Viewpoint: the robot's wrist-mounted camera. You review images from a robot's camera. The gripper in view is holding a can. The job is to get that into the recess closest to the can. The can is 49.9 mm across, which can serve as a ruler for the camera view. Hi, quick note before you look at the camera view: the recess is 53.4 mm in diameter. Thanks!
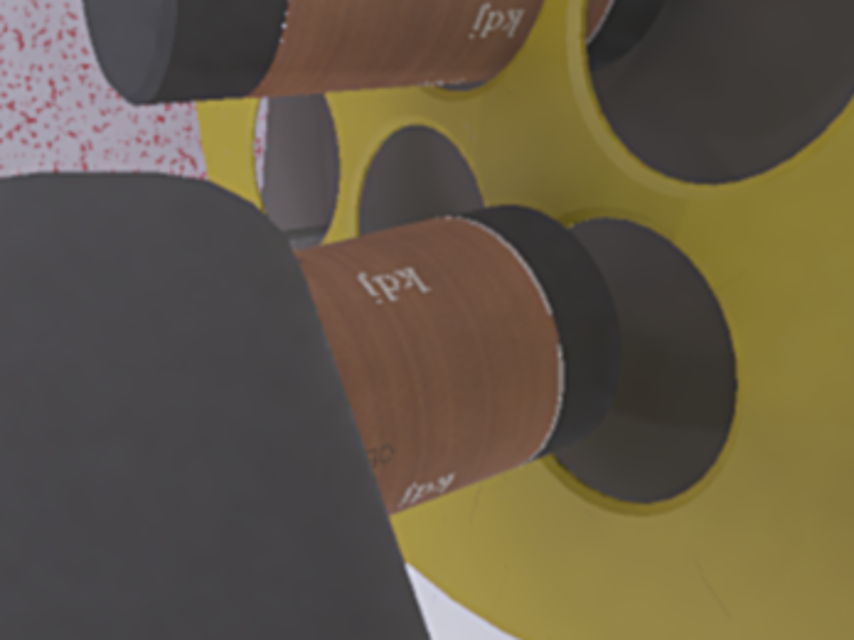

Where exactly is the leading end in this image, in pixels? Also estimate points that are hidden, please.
(524, 327)
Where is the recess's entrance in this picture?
(602, 363)
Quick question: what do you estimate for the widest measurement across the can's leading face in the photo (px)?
231 px
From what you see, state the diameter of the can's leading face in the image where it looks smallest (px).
164 px
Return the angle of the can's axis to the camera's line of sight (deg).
48 degrees
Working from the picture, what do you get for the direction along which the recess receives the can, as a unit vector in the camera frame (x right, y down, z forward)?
[0.91, -0.18, 0.36]
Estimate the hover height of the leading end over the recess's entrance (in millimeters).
2.5 mm
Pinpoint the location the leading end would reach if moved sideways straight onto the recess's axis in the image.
(592, 366)
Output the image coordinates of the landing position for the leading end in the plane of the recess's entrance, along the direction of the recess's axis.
(534, 325)
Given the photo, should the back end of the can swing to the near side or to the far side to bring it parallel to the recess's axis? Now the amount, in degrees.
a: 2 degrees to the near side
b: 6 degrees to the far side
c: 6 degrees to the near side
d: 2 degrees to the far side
d
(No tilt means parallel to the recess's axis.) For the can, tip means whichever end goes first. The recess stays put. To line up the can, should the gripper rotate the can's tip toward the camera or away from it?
Rotate the tip 2° toward the camera.
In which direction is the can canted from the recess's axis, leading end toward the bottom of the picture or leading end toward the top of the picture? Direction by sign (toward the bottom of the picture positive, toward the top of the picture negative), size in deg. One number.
-5
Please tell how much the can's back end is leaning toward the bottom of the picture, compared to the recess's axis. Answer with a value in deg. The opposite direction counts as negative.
+5
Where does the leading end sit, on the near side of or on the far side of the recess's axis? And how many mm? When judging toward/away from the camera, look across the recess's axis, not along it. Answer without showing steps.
far side, 15.5 mm
